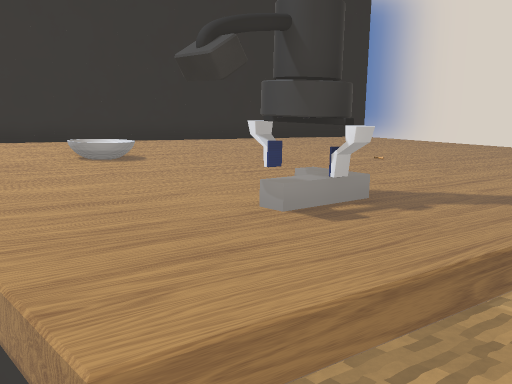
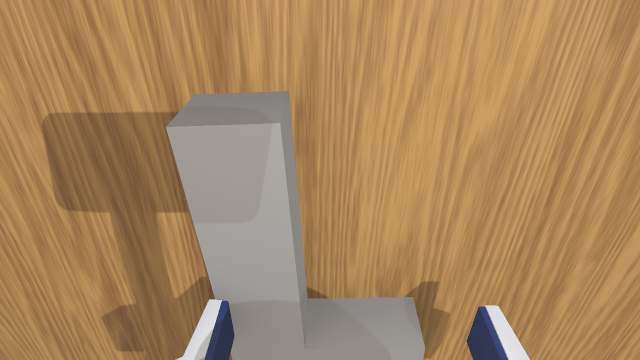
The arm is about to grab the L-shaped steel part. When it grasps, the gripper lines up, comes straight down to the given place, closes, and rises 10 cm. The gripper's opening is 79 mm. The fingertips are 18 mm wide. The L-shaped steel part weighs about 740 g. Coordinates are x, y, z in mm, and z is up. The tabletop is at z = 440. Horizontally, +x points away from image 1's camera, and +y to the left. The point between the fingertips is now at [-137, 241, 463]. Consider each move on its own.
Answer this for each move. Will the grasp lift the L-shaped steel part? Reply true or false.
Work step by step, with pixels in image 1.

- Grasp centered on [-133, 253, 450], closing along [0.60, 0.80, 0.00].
Open fingertips: [256, 180] and [327, 189]
Their height above the table: 10 mm
Way in: a finger hits the L-shaped steel part at [334, 174].
Answer: false

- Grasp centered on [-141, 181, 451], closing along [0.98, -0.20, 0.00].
Open fingertips: [368, 193] and [367, 181]
Their height above the table: 11 mm
Way in: clear.
The fingers overlap it by 12 mm from their tips.
They meet a corner or a slope.
That's too steep for friction to hold.
Answer: false

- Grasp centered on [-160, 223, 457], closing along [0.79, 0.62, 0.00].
Open fingertips: [295, 176] and [359, 188]
Their height above the table: 17 mm
Way in: clear.
The fingers overlap it by 6 mm from their tips.
Width at the pads: 27 mm
Once gripped, the pads press on it head-on.
Weight: about 740 g
Center of mass: [318, 186], 10 mm horizontally from the middle of where it's gripped
The pads can hold that.
Answer: true
